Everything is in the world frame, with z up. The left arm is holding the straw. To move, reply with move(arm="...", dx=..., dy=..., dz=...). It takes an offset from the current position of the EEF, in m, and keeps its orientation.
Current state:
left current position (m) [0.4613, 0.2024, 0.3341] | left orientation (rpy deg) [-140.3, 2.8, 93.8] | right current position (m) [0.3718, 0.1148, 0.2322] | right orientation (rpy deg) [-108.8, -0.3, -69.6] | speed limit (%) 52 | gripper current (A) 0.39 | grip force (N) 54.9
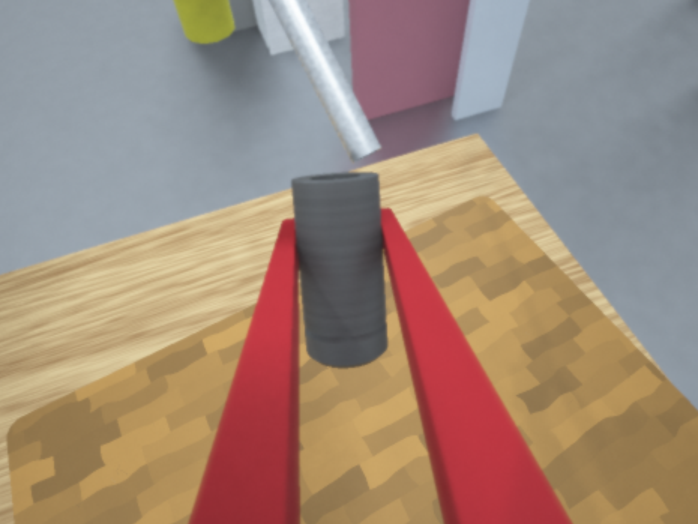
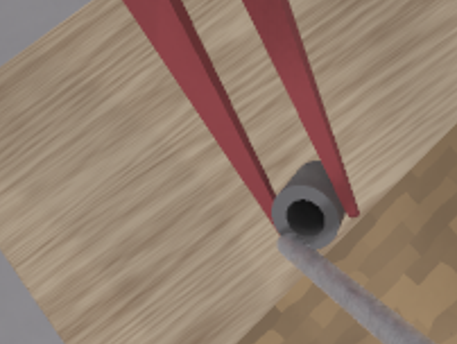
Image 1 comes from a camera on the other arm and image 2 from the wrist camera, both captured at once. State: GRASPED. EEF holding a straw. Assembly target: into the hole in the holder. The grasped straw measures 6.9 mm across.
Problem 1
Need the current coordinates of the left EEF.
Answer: [0.4613, 0.2024, 0.3341]

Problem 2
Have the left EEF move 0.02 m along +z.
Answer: move(arm="left", dx=0.0000, dy=0.0000, dz=0.0200)
